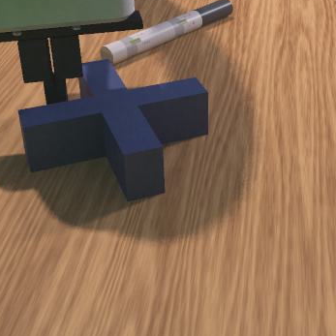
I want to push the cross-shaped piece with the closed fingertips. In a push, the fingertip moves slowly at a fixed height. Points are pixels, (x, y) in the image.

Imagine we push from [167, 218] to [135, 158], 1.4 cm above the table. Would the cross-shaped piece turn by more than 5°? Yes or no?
No

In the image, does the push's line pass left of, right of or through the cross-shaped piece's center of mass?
Through it

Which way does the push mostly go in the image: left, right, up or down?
up
